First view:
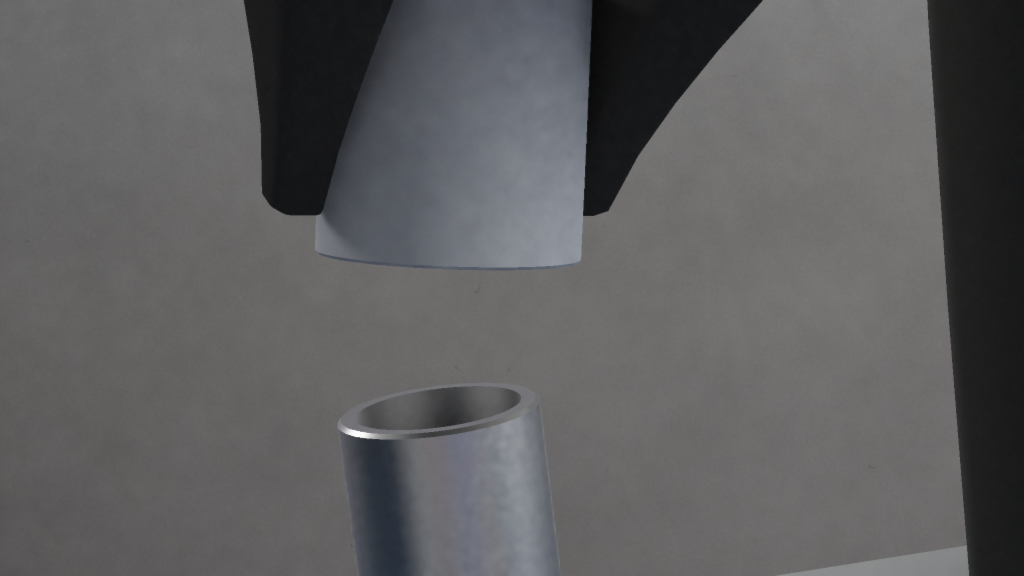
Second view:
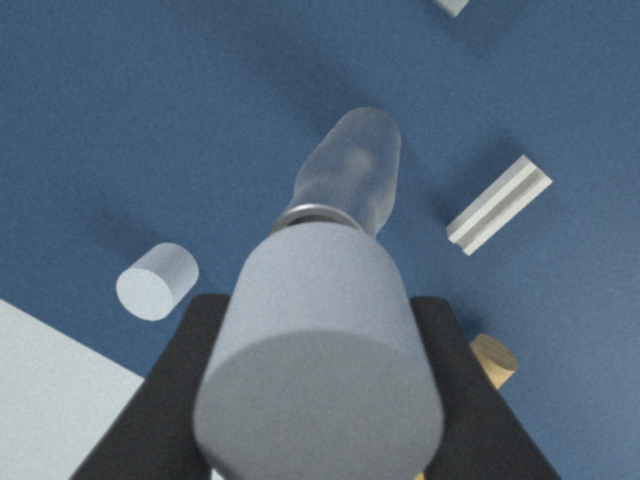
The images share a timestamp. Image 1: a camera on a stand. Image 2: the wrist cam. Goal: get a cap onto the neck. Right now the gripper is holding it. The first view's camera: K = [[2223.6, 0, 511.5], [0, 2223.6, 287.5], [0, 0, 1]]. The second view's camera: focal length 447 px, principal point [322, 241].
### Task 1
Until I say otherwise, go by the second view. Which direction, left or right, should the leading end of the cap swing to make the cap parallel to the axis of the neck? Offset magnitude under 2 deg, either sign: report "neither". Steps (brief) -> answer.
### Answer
Leading end at [320, 297]
20 mm back along its center line: [318, 392]
If it were straight, that would be at [287, 389]
The difference has a component of 30.2 px right
At about 8.9 px/mm, that's 30.2 / 8.9 = 3.4 mm
Its rear end leans asin(3.4 / 20) = 10° that way, so its leading end points left
Answer: Right

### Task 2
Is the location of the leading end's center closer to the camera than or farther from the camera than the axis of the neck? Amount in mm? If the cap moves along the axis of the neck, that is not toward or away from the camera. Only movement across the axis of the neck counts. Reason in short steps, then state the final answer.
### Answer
The second view: leading end at [320, 297], neck at [317, 255]
The first view: leading end at [448, 256], neck at [438, 407]
Let g be the gap along the axis, d the offset away from the second view's camera, and s the offset to the right in the second view
s ≈ 2.9 mm
In the second view it looks 5.7 mm out along the axis: 0.48 g + 0.88 d - 0.03 s = 5.7
In the first view it looks 14.0 mm out along the axis: 0.97 g - 0.23 d + 0.03 s = 14.0
Solving: g = 14.1 mm, d = -1.1 mm
Answer: Closer, 1.1 mm

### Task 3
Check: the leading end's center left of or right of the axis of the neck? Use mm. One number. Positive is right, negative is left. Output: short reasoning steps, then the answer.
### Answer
Leading end at [320, 297], neck at [317, 255]
Gap along the axis ≈ 14.0 mm
Pushed straight on, it lands at [334, 256]
Its miss has a component of 15.8 px right
Scale that way ≈ 5.52 px/mm
Offset = 15.8 / 5.52 = 2.9 mm
Answer: +2.9

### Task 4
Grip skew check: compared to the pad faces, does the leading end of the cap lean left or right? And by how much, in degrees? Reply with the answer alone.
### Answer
0 deg
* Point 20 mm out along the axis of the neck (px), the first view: [411, 200]
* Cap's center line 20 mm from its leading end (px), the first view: [456, 43]
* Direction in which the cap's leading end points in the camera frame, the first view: [-0.04, 0.99, 0.10]
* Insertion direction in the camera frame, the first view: [0.12, 0.98, 0.18]
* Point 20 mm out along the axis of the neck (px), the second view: [291, 317]
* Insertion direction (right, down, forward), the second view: [0.18, -0.41, 0.89]
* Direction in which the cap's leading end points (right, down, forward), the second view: [0.00, -0.42, 0.91]
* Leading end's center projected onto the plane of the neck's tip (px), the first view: [466, 400]
